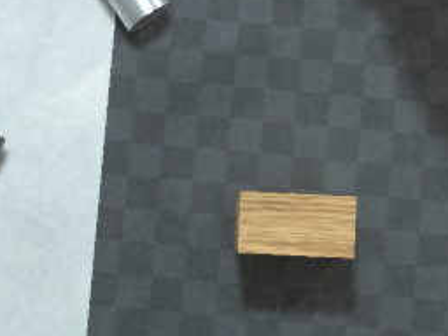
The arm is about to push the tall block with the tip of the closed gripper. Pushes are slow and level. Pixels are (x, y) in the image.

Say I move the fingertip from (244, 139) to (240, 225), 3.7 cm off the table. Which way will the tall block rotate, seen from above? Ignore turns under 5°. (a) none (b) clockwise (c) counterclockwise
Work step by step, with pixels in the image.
In the image, it goes mostly down.
The center of mass is at (292, 223).
The push's line passes left of the center of mass.
Pushing down, left of the center of mass, turns it counterclockwise.
Answer: c
